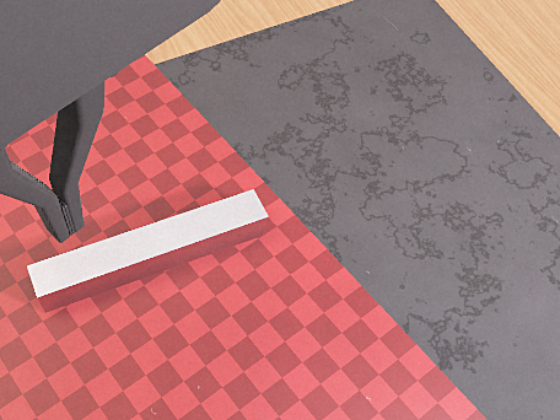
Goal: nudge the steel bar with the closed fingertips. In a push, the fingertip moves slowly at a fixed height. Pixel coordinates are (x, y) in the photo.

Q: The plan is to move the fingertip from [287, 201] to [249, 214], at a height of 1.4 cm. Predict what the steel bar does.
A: It slides along with almost no turn.
